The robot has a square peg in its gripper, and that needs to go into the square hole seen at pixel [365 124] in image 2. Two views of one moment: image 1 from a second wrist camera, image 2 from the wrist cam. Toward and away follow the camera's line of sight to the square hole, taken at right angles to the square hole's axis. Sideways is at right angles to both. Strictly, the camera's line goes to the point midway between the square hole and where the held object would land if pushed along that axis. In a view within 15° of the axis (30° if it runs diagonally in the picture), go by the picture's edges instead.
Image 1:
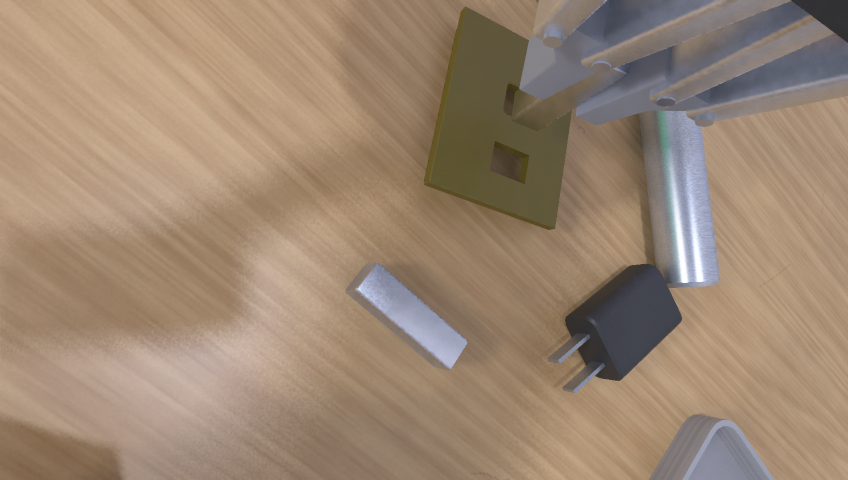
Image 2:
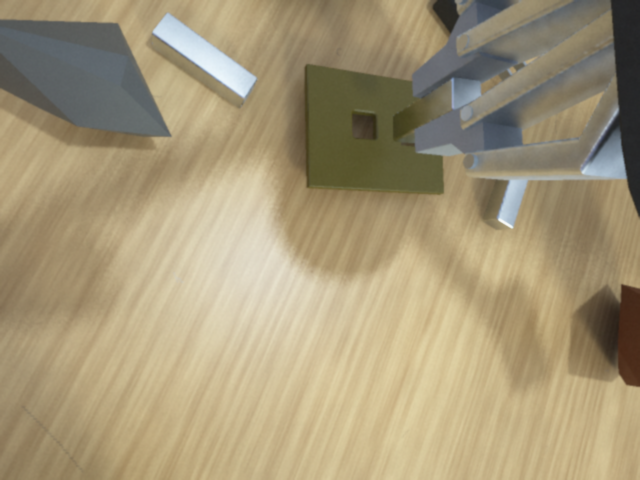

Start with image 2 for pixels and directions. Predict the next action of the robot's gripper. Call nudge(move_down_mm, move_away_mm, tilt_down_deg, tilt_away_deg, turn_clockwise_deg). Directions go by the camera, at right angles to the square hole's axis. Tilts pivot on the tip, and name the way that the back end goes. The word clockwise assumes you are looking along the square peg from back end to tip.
nudge(-11.3, -6.7, -1, 3, 1)

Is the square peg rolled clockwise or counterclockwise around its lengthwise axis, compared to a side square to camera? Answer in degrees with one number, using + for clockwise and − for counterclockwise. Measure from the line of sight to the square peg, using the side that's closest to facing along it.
29
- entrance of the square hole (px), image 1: (520, 102)
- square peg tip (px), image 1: (526, 111)
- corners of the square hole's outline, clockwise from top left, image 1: (509, 81), (535, 94), (531, 123), (503, 111)
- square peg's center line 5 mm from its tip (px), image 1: (535, 105)
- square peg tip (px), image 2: (404, 129)
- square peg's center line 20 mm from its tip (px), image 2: (430, 115)
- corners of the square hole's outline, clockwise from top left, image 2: (352, 110), (376, 113), (377, 139), (352, 137)
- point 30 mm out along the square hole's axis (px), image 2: (399, 99)
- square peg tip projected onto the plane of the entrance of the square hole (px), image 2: (387, 139)
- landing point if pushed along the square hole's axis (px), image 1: (503, 125)

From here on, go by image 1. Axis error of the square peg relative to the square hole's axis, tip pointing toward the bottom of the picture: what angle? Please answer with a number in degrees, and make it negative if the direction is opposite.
4

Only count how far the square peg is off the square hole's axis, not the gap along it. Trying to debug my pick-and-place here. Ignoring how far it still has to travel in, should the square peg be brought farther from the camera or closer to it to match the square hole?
Farther

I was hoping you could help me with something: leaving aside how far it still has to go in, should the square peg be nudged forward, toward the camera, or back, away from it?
back
